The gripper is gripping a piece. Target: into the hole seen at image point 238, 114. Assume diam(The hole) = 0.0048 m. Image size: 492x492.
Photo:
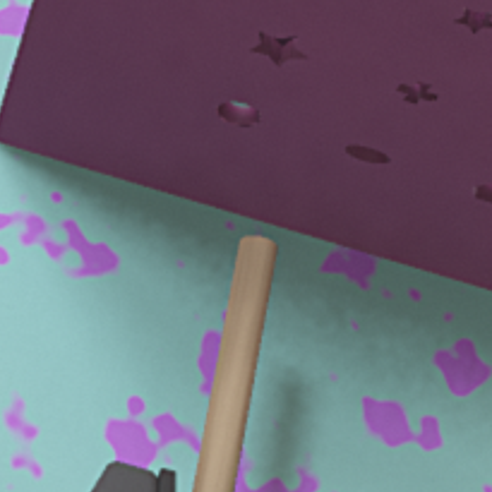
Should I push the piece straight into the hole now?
Not yet. Shift the piece 5.1 mm left and 1.6 mm towards the camera. Then guide it straight in.
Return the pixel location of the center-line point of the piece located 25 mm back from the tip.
[218, 465]
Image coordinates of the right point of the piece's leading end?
[277, 248]
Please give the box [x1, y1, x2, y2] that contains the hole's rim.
[217, 103, 259, 126]
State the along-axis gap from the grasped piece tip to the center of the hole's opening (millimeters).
14.5 mm
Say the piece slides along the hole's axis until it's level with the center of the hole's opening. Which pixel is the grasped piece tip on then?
[281, 131]
